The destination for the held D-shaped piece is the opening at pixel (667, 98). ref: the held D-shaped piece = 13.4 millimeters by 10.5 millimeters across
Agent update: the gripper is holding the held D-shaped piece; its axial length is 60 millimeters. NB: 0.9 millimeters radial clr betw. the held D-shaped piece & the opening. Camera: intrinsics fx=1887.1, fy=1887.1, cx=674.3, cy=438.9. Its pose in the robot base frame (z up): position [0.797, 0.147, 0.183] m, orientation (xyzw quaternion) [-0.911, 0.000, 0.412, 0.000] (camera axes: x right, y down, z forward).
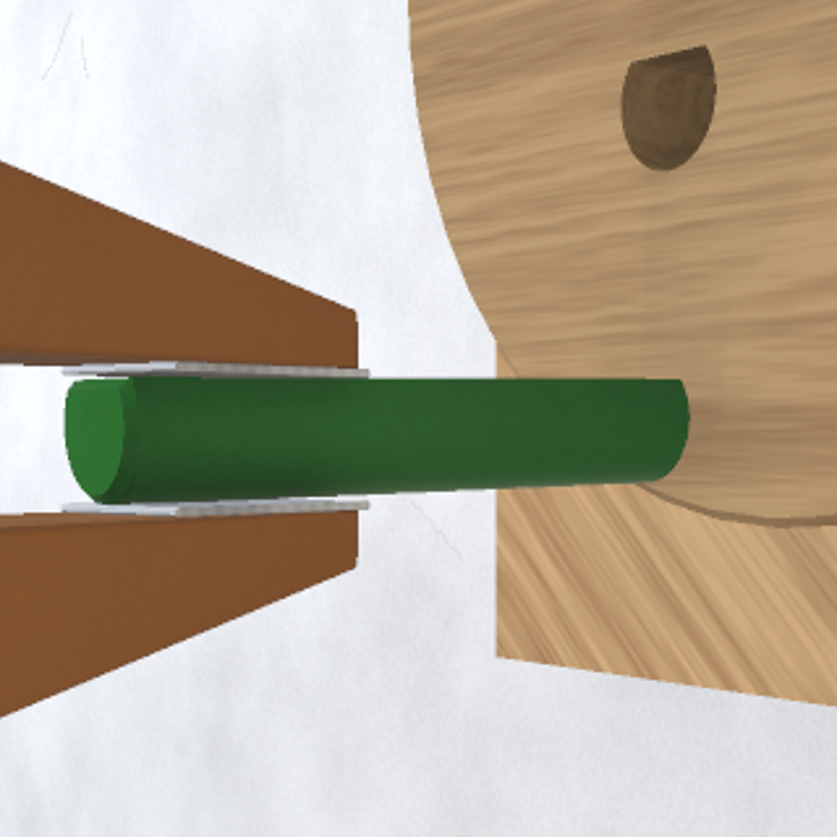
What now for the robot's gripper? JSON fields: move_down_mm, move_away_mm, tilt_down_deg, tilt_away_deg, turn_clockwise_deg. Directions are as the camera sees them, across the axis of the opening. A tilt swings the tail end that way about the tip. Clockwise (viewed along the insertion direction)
{"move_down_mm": -32.8, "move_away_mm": 6.3, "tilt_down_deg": -1, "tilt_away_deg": 0, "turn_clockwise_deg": 0}

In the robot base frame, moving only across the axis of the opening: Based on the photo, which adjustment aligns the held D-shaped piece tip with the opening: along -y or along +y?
+y

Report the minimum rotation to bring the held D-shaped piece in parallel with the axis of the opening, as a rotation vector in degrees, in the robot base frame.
[-1, 0, 0]

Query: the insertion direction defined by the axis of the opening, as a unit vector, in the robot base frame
[0.00, 0.00, -1.00]

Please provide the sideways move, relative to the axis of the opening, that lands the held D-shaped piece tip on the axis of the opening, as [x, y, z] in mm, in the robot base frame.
[-2.0, 33.4, 0.0]
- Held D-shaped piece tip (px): (652, 417)
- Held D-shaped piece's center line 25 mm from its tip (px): (449, 420)
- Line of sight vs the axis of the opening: 50 degrees
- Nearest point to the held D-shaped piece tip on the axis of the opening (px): (639, 94)
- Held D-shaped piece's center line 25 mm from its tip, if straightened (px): (450, 415)
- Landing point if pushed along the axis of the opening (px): (680, 417)
